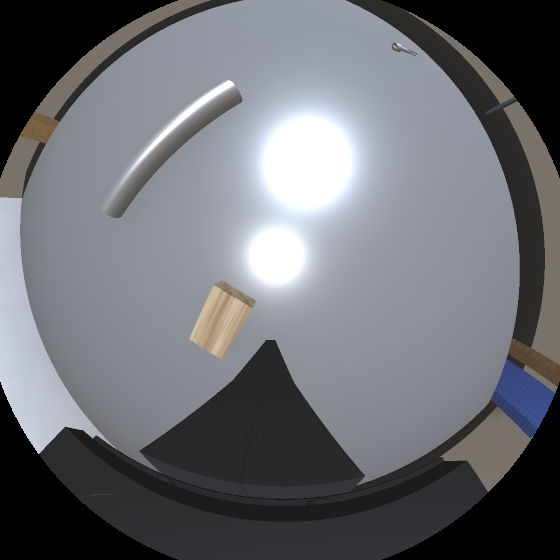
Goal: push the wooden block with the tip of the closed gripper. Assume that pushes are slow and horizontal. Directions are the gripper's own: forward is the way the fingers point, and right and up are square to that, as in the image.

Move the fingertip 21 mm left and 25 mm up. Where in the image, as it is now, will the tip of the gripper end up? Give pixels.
(239, 313)

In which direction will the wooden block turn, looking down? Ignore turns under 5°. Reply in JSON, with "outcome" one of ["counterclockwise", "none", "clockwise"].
{"outcome": "counterclockwise"}

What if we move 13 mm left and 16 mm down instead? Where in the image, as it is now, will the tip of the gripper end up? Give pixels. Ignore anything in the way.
(254, 363)
